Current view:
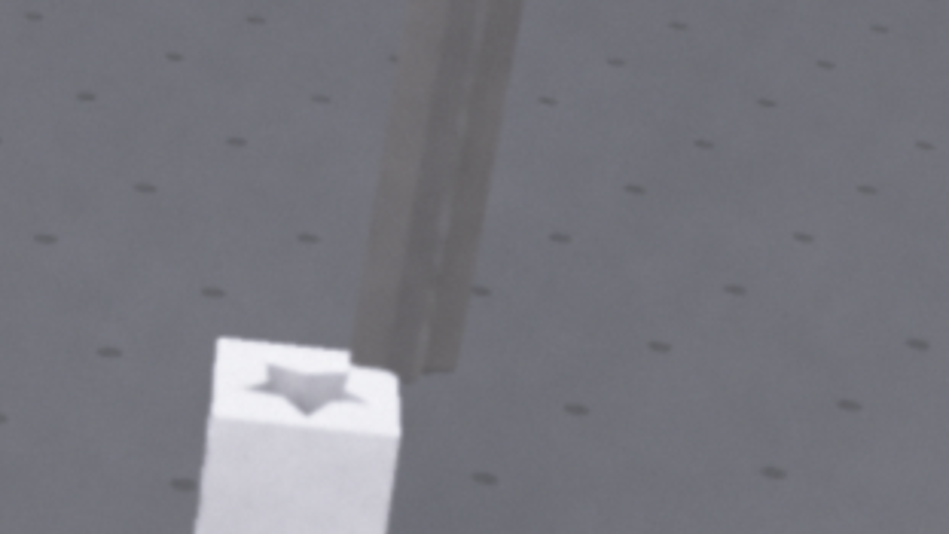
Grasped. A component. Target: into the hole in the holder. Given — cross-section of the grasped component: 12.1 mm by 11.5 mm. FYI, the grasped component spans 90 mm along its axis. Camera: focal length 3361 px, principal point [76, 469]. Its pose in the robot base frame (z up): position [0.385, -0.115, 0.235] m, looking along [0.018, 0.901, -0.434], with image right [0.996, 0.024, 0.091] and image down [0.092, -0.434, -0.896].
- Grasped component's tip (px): [397, 363]
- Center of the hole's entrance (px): [306, 385]
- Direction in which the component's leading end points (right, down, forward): [-0.11, 0.89, 0.45]
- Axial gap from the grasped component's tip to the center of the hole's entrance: 6.9 mm
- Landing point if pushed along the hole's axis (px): [388, 421]
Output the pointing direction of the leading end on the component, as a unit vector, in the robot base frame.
[-0.02, 0.02, -1.00]
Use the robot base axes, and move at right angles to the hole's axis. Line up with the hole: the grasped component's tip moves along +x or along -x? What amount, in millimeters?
-x, 8.7 mm
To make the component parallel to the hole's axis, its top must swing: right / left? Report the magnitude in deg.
Left, 1°
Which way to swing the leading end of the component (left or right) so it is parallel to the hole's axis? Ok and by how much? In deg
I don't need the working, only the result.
Right, 1°
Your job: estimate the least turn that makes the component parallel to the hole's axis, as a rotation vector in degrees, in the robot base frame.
[-1, -1, 0]
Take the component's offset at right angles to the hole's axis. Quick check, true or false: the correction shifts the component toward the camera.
False
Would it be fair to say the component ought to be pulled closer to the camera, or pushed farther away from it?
pushed
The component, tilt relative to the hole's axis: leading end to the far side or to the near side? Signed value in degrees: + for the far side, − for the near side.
+1
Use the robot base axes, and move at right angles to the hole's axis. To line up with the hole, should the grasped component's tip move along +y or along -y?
+y
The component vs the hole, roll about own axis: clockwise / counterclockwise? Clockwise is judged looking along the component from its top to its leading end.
Counterclockwise
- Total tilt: 2°
